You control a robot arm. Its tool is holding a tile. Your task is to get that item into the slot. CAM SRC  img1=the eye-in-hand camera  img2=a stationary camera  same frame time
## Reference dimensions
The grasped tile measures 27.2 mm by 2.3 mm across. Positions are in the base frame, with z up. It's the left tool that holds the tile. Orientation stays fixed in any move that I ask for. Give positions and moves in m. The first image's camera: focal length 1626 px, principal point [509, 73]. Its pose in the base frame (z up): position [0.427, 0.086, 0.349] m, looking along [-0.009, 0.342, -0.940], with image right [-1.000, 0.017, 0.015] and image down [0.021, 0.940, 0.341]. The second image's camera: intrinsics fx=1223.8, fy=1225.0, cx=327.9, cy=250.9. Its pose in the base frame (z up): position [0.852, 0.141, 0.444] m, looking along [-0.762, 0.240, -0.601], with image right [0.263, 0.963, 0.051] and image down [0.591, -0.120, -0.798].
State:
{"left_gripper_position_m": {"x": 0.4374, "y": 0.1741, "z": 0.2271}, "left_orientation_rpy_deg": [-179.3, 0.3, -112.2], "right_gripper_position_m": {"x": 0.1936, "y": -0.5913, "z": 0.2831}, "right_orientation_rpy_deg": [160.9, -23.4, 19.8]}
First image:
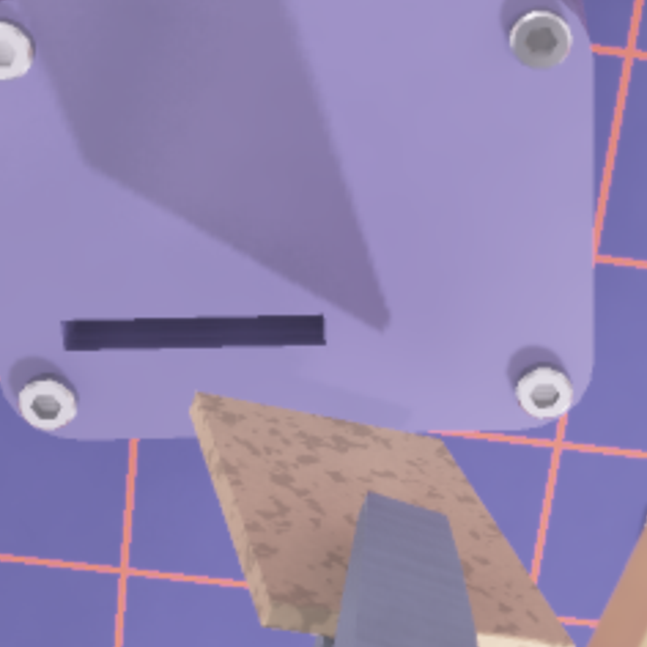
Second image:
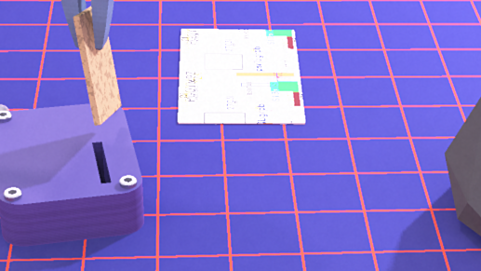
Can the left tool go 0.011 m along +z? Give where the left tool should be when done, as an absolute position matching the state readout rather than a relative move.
{"x": 0.4374, "y": 0.1741, "z": 0.2381}

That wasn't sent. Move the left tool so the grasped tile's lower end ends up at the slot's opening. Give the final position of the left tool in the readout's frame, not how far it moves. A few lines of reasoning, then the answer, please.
Now at {"x": 0.4374, "y": 0.1741, "z": 0.2271}
Move by {"x": 0.0144, "y": -0.0050, "z": -0.0112}
x: 0.4374 + 0.0144 = 0.4518
y: 0.1741 - 0.0050 = 0.1691
z: 0.2271 - 0.0112 = 0.2159
=> {"x": 0.4518, "y": 0.1691, "z": 0.2159}
